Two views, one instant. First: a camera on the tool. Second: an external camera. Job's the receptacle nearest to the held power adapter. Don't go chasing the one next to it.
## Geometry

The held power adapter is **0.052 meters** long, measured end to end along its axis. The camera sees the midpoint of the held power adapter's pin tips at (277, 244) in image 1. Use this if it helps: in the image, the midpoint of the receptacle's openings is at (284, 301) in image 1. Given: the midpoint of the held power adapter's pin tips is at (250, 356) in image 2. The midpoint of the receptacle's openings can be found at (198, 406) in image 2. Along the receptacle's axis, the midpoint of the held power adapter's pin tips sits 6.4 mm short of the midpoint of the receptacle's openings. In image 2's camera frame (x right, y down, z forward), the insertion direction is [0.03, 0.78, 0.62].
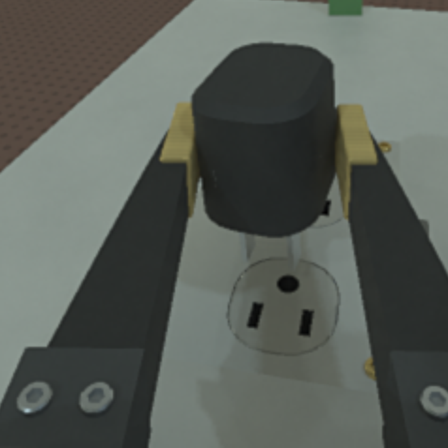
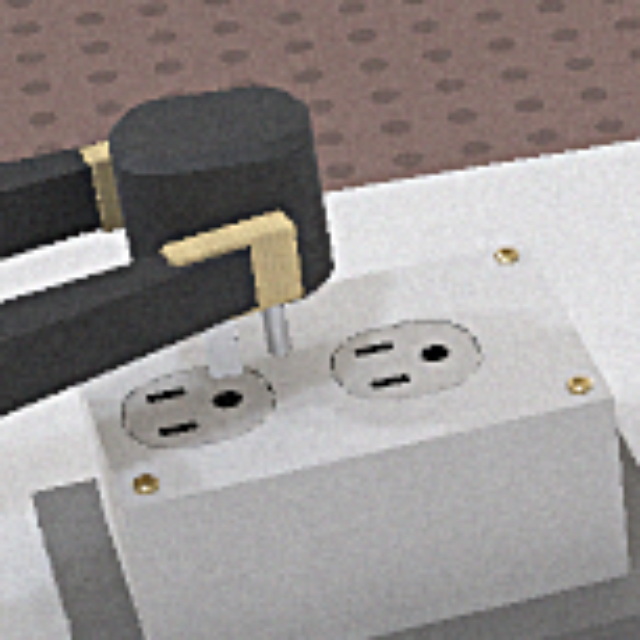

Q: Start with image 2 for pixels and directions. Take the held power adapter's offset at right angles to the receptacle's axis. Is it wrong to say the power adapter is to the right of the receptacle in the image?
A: No

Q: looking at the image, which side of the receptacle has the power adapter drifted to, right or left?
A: right

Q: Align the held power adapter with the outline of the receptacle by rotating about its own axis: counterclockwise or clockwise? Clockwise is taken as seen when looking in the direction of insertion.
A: Counterclockwise

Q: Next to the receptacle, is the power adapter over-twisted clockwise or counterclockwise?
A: clockwise

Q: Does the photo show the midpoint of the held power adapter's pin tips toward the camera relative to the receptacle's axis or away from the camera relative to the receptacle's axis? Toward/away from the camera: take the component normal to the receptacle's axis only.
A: Away

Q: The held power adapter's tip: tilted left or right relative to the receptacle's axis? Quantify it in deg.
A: 0°

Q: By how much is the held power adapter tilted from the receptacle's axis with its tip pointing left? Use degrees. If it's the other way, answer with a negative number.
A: 0

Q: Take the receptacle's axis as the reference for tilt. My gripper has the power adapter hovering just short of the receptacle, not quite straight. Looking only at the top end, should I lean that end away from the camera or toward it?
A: Toward the camera.

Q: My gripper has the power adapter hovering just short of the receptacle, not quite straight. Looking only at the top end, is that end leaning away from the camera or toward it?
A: Away from the camera.

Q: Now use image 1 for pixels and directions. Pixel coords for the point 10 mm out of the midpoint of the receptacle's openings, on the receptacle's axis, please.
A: (283, 271)

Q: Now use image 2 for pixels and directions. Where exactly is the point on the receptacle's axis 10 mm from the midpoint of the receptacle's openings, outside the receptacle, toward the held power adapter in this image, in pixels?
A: (190, 364)

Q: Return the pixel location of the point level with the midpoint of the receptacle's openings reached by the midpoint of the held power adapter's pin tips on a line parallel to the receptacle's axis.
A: (255, 382)

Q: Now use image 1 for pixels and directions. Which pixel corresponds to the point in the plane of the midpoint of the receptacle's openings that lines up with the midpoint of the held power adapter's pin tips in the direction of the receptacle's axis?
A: (278, 263)
